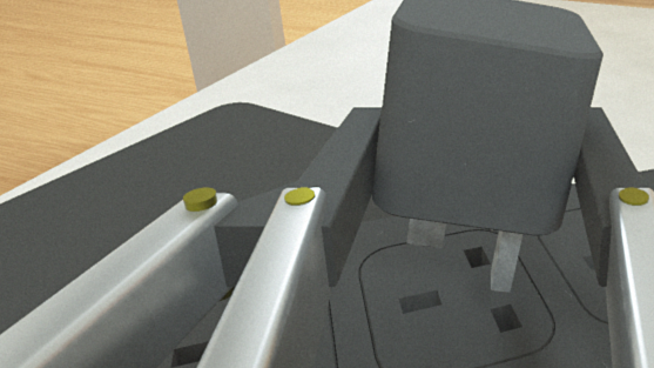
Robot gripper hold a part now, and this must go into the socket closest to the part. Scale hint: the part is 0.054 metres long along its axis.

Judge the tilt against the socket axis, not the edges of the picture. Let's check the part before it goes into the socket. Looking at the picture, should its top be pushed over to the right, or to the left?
Left
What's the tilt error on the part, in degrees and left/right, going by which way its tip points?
9° left
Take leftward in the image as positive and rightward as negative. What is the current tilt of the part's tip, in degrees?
9°
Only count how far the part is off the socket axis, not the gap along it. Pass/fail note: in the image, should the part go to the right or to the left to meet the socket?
To the left
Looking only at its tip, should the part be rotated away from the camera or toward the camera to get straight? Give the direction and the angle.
Away from the camera, 3°
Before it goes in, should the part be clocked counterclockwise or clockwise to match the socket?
counterclockwise
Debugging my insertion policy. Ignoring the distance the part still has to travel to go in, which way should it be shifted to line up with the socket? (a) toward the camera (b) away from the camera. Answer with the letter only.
a
